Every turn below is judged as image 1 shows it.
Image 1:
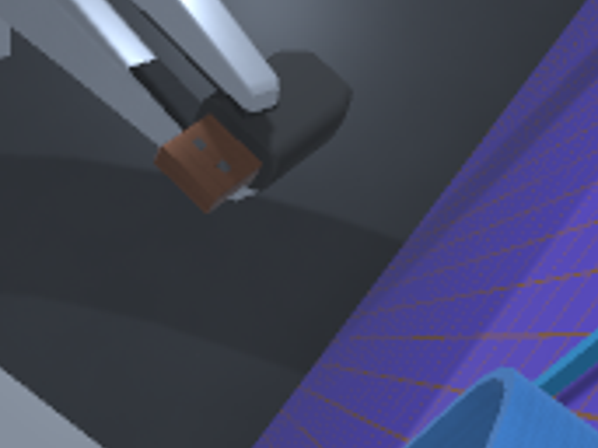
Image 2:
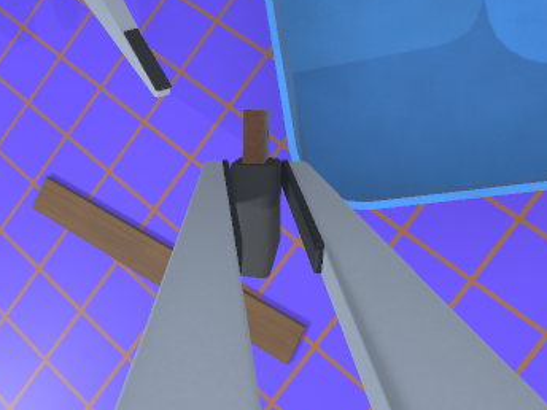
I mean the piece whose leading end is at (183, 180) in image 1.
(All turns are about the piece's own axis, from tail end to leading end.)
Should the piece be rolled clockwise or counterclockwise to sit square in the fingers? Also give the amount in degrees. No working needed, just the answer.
16° counterclockwise
